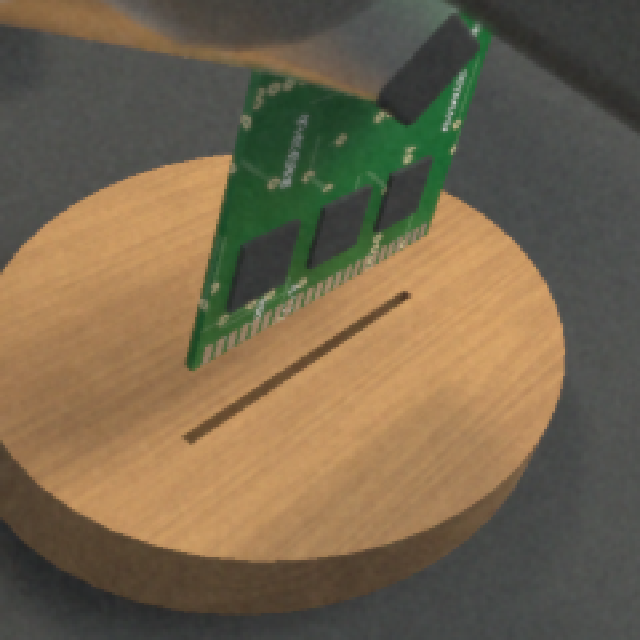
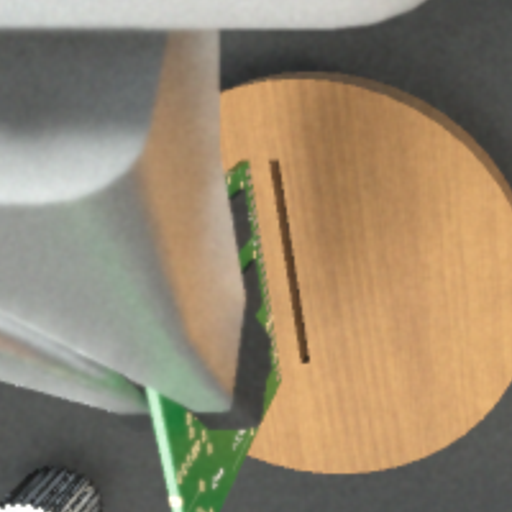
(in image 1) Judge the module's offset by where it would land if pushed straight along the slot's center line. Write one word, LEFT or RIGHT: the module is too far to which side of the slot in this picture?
LEFT
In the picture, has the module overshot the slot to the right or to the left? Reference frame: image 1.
It has overshot to the left.
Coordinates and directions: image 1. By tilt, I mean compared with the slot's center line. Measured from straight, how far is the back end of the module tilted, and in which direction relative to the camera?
2°, away from the camera
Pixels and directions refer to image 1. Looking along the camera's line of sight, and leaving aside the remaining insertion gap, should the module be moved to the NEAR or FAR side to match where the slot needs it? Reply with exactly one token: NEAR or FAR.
FAR
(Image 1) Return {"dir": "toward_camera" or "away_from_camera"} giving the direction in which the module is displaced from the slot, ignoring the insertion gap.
{"dir": "toward_camera"}
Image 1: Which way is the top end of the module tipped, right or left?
It's tipped left.
